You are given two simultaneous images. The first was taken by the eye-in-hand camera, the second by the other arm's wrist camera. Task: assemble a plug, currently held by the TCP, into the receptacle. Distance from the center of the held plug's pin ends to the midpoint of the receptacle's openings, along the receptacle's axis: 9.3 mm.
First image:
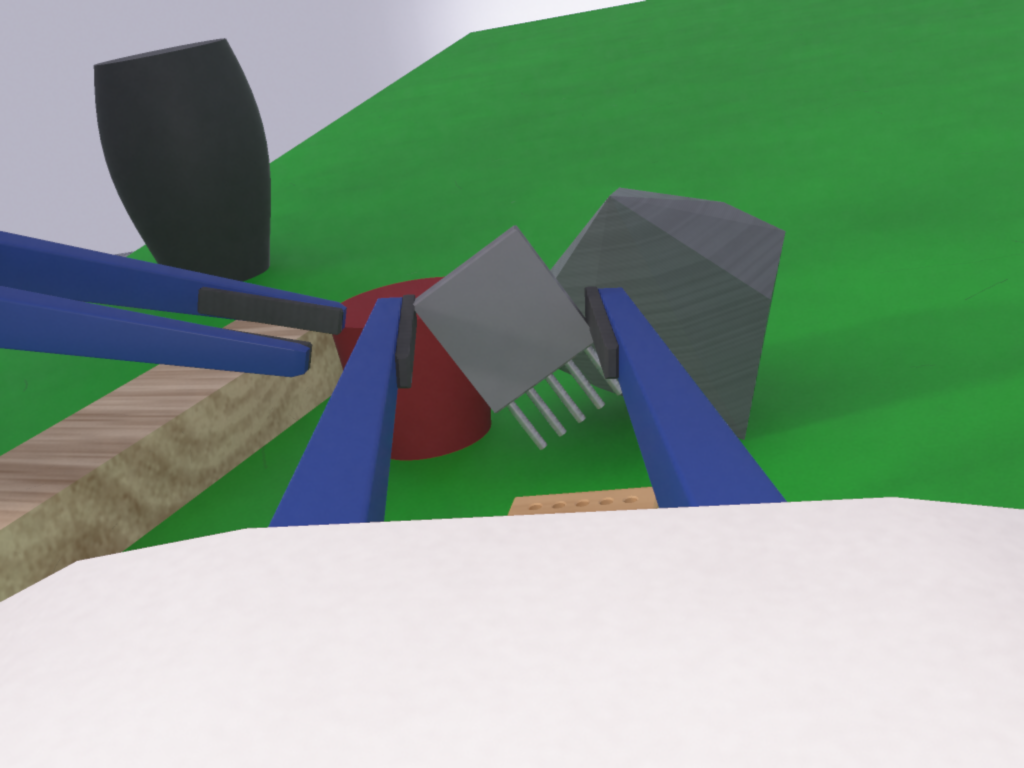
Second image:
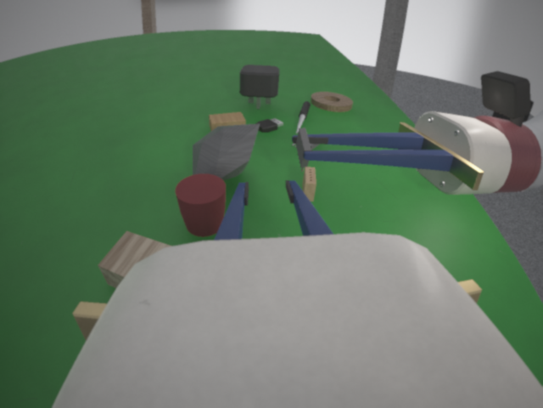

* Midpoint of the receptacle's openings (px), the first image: [582, 503]
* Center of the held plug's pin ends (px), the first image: [581, 419]
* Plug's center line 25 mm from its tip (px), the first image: [479, 285]
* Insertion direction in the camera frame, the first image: [0.18, 0.92, 0.34]
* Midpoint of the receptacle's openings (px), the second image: [310, 174]
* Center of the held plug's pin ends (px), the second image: [300, 162]
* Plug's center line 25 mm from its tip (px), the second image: [304, 142]
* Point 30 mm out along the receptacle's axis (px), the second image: [315, 138]
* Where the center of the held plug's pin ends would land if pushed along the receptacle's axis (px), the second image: [298, 173]
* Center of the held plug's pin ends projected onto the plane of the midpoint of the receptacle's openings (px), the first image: [591, 476]
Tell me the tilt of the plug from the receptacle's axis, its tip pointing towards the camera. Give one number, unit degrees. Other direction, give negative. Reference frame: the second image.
-27
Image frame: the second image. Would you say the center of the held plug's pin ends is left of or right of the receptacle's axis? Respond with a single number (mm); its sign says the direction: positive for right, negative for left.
-9
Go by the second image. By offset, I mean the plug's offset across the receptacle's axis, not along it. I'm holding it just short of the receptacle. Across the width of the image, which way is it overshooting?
To the left.
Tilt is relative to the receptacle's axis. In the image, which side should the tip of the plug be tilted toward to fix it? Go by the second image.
Right
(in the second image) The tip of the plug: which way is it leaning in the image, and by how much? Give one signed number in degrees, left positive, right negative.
3°
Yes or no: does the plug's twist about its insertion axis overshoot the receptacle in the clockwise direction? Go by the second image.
No
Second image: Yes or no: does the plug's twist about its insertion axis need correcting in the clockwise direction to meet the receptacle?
Yes
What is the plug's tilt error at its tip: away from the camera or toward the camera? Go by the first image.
The tip is off by 5° toward the camera.
